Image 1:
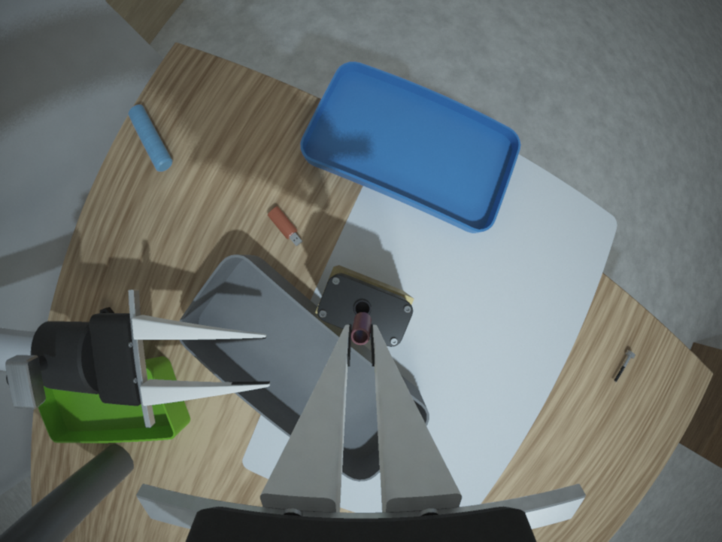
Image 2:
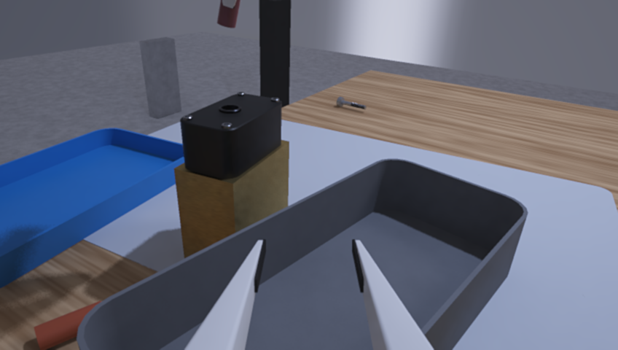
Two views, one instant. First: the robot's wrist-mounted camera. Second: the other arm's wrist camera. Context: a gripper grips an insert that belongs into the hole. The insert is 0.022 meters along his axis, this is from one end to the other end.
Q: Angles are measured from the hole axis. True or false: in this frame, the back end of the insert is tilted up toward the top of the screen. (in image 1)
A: False
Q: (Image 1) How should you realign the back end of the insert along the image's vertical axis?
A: Tilt it up
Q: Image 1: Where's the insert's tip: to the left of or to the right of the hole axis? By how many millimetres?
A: 0 mm
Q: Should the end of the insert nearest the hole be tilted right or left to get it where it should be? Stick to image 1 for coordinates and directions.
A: left
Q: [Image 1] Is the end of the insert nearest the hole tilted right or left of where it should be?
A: right
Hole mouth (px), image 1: x=362, y=308
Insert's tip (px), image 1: x=362, y=320
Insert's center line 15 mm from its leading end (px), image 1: x=361, y=331
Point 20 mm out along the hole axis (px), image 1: x=362, y=312
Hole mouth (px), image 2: x=230, y=107
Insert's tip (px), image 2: x=226, y=24
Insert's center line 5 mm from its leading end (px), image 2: x=227, y=15
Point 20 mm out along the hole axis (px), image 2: x=228, y=74
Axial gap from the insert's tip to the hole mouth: 48 mm
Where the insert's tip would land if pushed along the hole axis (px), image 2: x=230, y=107
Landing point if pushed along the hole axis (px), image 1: x=362, y=308
